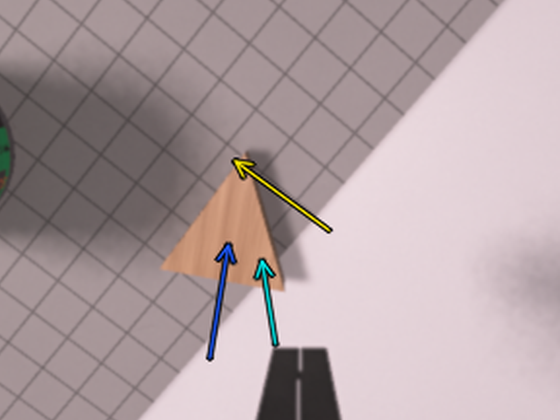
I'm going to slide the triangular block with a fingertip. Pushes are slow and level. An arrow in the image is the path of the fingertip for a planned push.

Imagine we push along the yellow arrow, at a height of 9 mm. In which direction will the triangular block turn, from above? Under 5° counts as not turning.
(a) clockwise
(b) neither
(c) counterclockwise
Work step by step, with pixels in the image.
The push goes from (329, 230) to (235, 161).
In the image, it goes mostly left.
The center of mass is at (231, 234).
The push's line passes above the center of mass.
Pushing left, above the center of mass, turns it counterclockwise.
Answer: c
